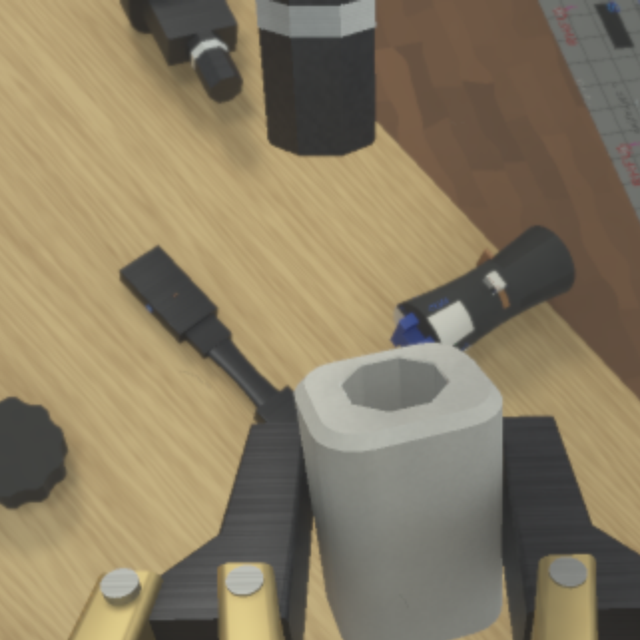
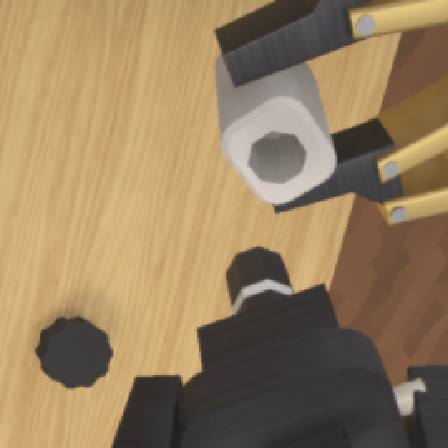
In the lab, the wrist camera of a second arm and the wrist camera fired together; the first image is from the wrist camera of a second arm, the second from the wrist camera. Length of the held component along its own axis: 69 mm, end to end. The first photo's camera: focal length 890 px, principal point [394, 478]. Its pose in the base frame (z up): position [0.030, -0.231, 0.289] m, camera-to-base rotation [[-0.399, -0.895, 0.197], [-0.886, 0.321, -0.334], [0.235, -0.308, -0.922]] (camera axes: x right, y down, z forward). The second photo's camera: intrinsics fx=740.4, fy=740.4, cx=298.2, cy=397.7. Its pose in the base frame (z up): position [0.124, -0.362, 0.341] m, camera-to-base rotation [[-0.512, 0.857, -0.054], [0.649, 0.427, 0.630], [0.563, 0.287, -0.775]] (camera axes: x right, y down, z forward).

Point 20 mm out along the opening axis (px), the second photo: [285, 208]
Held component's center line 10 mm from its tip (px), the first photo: [318, 52]
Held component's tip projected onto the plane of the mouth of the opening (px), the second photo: [247, 192]
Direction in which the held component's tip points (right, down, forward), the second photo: [-0.18, -0.69, 0.70]
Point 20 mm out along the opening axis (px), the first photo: [382, 242]
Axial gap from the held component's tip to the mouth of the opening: 30 mm
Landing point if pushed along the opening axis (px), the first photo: [346, 351]
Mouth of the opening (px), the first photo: [394, 382]
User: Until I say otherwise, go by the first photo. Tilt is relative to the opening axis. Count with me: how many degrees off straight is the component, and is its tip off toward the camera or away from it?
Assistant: 5 degrees, away from the camera.
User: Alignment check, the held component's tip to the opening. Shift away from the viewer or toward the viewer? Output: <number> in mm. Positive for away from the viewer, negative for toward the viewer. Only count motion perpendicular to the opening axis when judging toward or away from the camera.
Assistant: -10
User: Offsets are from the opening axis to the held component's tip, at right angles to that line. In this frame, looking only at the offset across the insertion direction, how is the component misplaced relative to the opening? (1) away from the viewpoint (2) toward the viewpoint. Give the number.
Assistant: 1
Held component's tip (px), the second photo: [256, 271]
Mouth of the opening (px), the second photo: [277, 159]
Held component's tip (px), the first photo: [322, 137]
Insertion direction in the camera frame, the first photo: [0.07, 0.80, 0.59]
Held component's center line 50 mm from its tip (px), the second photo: [294, 430]
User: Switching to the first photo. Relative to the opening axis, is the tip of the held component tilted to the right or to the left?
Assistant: Left
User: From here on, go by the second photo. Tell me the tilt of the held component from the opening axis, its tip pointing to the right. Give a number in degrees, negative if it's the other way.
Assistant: -4
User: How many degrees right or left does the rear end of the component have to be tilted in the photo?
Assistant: 4° left.
